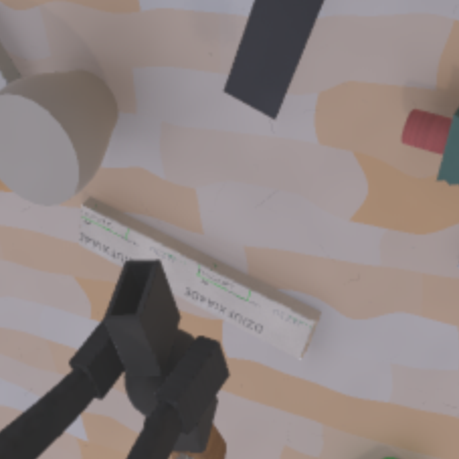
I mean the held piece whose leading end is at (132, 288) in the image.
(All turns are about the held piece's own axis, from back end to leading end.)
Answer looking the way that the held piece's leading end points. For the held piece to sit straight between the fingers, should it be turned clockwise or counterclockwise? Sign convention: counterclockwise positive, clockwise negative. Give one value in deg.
20
